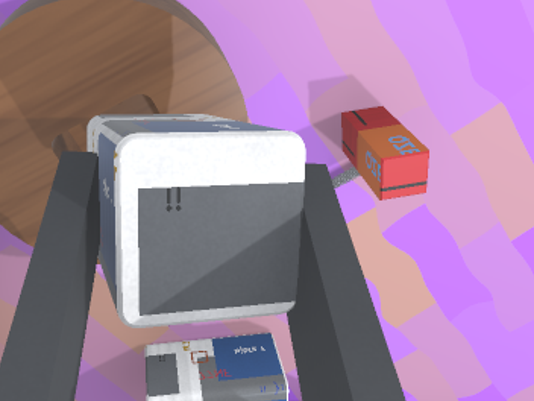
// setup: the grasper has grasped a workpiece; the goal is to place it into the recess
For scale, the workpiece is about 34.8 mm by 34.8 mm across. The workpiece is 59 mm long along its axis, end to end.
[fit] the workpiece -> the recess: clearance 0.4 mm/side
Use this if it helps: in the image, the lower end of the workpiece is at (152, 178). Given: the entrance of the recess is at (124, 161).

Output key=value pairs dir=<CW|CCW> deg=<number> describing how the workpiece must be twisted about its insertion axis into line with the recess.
dir=CCW deg=30
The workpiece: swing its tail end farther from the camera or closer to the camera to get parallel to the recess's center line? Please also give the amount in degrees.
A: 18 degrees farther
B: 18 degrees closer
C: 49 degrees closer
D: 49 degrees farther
A
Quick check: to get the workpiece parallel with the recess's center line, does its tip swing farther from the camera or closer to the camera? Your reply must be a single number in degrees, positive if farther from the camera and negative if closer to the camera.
-18
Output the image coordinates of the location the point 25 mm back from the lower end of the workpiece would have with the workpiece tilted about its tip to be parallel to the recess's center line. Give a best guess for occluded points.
(156, 227)
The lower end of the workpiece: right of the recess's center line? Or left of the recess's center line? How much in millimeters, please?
8 mm right
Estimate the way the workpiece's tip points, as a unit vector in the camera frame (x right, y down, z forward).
[-0.25, -0.19, 0.95]
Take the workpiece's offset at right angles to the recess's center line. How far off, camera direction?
9 mm too close to the camera.
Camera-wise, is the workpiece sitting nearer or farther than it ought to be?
nearer
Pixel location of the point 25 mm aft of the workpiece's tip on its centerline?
(172, 195)
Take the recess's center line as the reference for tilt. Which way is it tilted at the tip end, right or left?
left
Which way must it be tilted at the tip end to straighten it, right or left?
right
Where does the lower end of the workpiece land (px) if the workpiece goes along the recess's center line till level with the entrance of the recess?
(149, 135)
